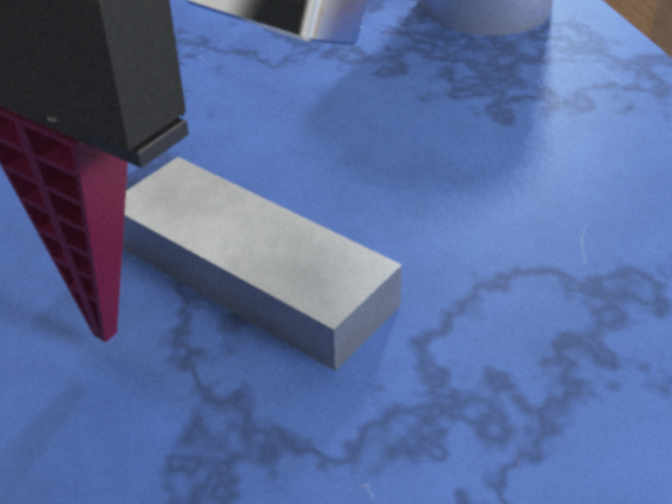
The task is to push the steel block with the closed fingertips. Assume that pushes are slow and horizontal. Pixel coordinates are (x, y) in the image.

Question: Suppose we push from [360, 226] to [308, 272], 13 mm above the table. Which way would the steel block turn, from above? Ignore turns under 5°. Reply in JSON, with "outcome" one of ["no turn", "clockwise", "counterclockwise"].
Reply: {"outcome": "clockwise"}
